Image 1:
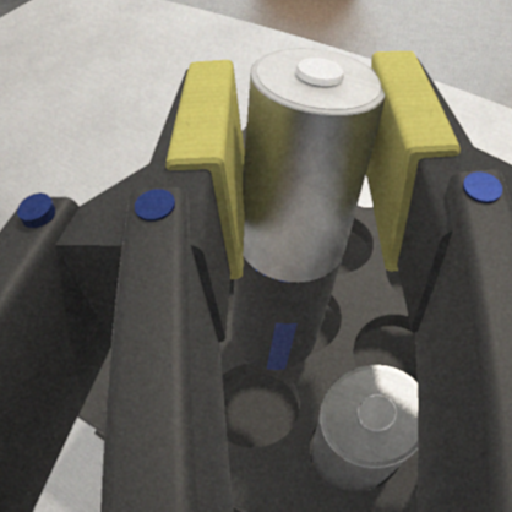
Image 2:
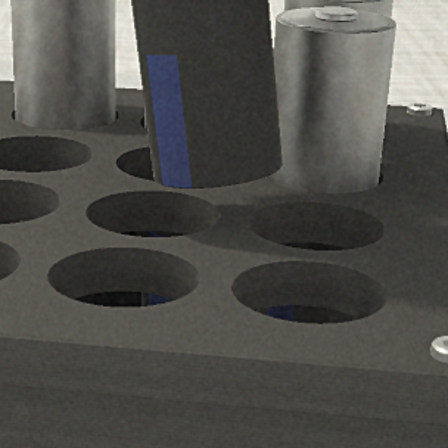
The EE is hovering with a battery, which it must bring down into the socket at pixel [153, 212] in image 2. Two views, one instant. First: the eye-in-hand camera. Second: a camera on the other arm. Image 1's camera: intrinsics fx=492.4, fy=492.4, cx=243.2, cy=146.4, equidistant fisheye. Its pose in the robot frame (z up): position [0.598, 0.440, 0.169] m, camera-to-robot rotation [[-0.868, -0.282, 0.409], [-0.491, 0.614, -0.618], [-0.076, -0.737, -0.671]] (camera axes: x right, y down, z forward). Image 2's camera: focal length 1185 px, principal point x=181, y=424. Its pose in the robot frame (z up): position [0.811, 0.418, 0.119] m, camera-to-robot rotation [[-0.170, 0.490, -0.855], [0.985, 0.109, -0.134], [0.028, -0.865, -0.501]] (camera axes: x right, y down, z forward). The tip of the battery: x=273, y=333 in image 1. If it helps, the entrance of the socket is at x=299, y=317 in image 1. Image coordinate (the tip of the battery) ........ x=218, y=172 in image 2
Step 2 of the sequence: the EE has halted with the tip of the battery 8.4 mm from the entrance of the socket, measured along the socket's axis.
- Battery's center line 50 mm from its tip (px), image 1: x=302, y=177
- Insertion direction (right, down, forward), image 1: [0.08, 0.74, 0.67]
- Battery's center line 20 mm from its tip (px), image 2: x=204, y=45
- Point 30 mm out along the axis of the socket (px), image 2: x=156, y=29
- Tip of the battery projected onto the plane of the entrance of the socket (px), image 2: x=216, y=222
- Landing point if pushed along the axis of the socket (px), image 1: x=274, y=347
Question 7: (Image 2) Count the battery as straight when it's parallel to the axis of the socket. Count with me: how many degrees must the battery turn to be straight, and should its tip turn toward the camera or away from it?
5 degrees, away from the camera.
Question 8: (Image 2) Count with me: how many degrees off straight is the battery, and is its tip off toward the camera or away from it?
5 degrees, toward the camera.
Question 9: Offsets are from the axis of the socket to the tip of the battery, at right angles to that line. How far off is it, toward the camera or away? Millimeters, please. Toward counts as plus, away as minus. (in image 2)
+4 mm
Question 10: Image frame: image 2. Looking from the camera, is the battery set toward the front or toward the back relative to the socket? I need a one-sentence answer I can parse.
It is set toward the front.
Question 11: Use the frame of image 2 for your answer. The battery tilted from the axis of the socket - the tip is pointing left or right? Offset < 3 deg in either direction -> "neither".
Right
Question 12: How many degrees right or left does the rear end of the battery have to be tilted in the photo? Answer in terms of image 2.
8° right.
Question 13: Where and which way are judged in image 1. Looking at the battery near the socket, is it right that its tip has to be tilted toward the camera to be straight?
No
